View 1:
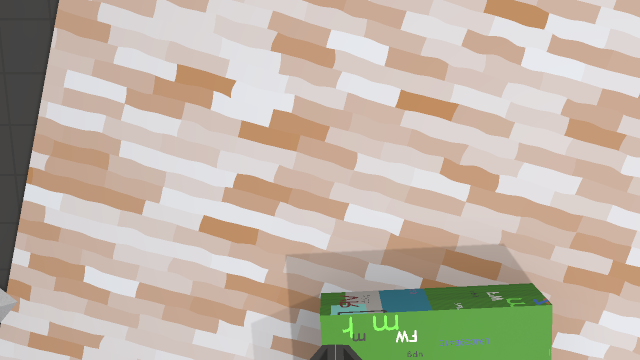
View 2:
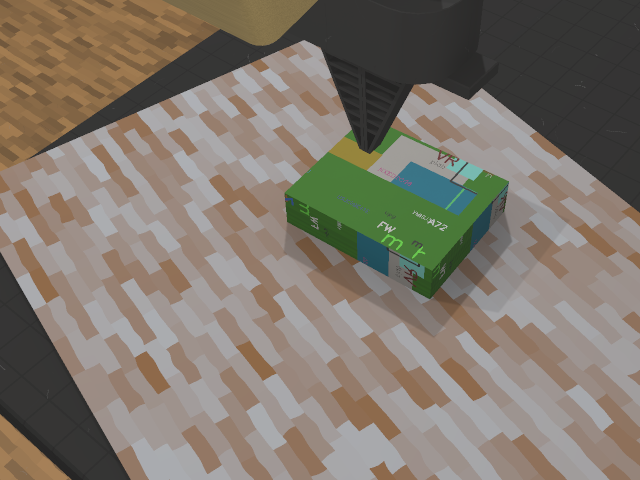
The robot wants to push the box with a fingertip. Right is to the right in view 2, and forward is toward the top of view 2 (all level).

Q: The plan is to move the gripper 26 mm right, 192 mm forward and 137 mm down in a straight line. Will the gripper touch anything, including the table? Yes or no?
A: No
